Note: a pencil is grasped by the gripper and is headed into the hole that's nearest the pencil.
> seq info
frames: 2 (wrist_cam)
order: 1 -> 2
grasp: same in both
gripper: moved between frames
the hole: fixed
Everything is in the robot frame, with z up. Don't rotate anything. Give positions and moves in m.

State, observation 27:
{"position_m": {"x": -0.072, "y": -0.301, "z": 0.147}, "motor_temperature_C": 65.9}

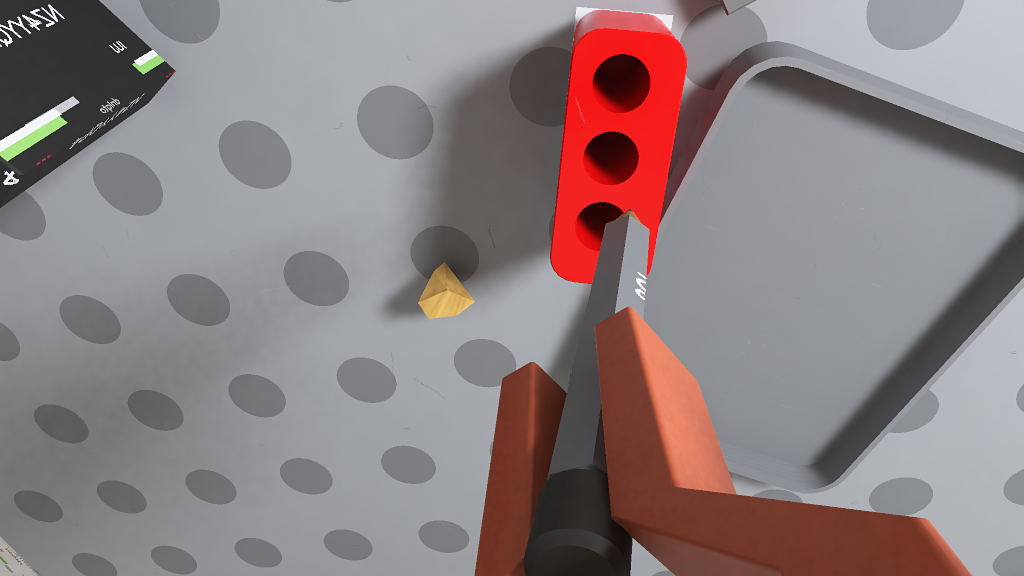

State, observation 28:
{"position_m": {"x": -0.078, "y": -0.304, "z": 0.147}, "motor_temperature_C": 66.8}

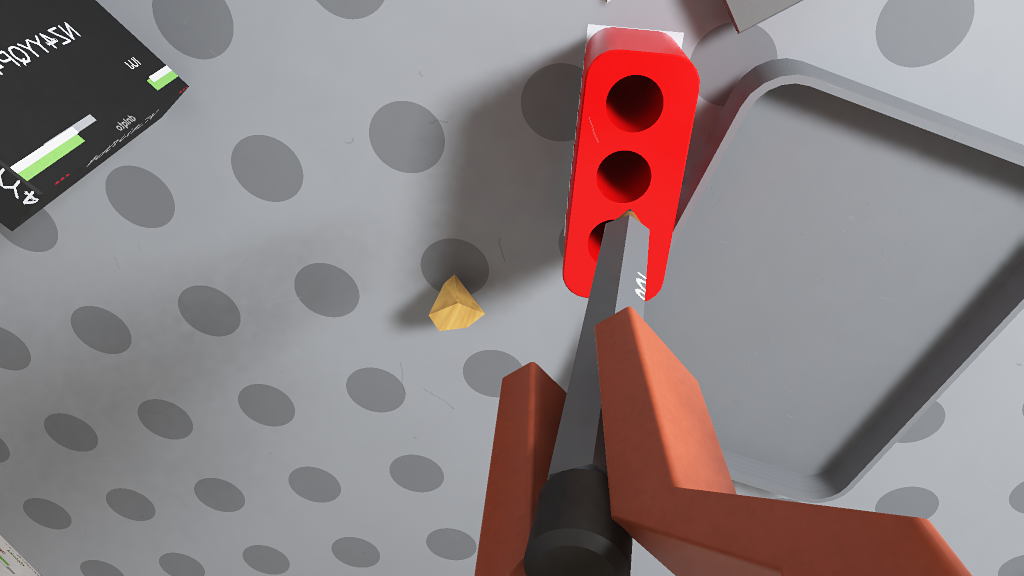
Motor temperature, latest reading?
66.8 C
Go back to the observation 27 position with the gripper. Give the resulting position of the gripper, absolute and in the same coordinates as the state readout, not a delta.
{"x": -0.072, "y": -0.301, "z": 0.147}
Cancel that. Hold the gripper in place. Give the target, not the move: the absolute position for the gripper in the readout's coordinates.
{"x": -0.078, "y": -0.304, "z": 0.147}
